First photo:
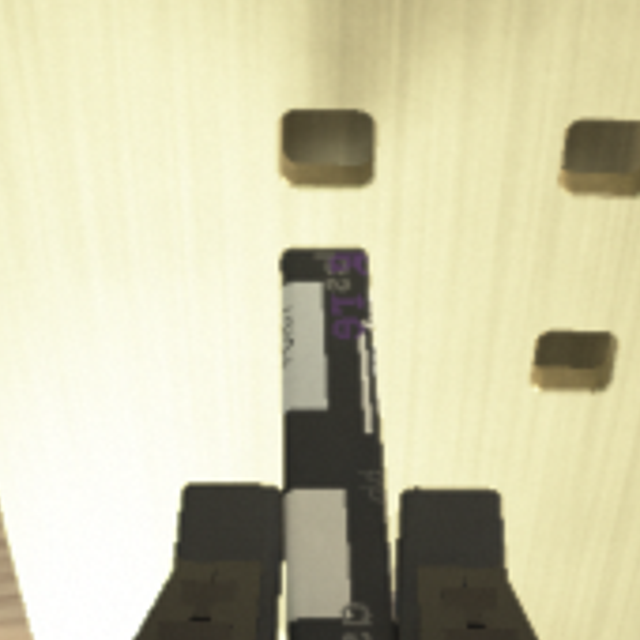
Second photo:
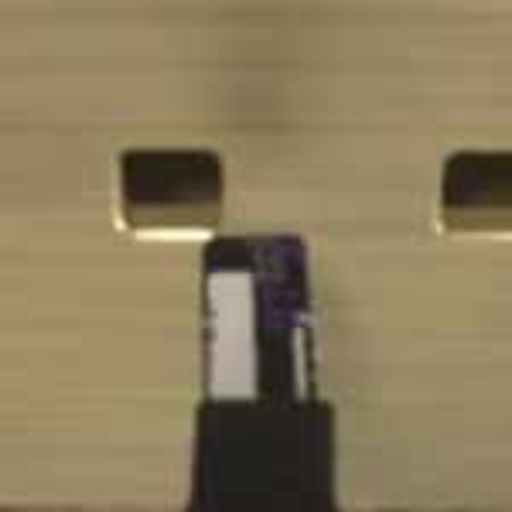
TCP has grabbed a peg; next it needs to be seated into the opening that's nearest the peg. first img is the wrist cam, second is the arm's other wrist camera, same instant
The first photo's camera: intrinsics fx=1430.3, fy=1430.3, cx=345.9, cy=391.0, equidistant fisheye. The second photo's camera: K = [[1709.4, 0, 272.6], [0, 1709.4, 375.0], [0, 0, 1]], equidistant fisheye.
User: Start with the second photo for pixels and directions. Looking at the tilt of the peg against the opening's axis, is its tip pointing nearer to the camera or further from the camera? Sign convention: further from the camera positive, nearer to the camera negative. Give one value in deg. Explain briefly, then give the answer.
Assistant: Tip at (254, 276)
10 mm back along its center line: (257, 356)
If it were straight, that would be at (252, 362)
The difference has a component of 5.7 px nearer to the camera
At about 9.44 px/mm, that's 5.7 / 9.44 = 0.6 mm
Its rear end leans asin(0.6 / 10) = 3° that way, so its tip points further from the camera
Answer: 3
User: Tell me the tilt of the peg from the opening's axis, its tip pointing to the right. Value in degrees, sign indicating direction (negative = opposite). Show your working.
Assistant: Tip at (254, 276)
10 mm back along its center line: (257, 356)
If it were straight, that would be at (252, 362)
The difference has a component of 4.8 px to the right
At about 13.09 px/mm, that's 4.8 / 13.09 = 0.4 mm
Its rear end leans asin(0.4 / 10) = 2° that way, so its tip points to the left
Answer: -2
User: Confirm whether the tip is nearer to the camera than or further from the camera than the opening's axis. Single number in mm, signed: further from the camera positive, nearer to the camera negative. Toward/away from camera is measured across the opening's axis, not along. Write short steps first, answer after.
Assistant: The second photo: tip at (254, 276), opening at (169, 193)
The first photo: tip at (323, 279), opening at (327, 150)
Let g be the gap along the axis, d the offset away from the second photo's camera, and s the offset to the right in the second photo
s ≈ 7.4 mm
In the second photo it looks 6.0 mm out along the axis: 0.62 g + 0.78 d - 0.03 s = 6.0
In the first photo it looks 0.2 mm across the axis (right is positive): -1.0 d - 0.04 s = 0.2
Solving: g = 10.7 mm, d = -0.5 mm
Answer: -0.5
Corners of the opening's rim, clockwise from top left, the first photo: (279, 110), (375, 112), (372, 188), (280, 186)
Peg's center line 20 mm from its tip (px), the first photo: (330, 439)
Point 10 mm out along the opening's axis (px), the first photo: (324, 212)
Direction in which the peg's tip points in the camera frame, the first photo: [-0.04, -0.73, 0.68]
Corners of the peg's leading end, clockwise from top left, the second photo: (201, 235), (306, 233), (305, 314), (204, 317)
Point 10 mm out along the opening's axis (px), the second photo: (163, 270)
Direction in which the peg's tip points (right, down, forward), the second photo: [-0.03, -0.66, 0.75]
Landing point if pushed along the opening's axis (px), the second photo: (256, 193)
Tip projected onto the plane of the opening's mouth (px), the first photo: (326, 210)
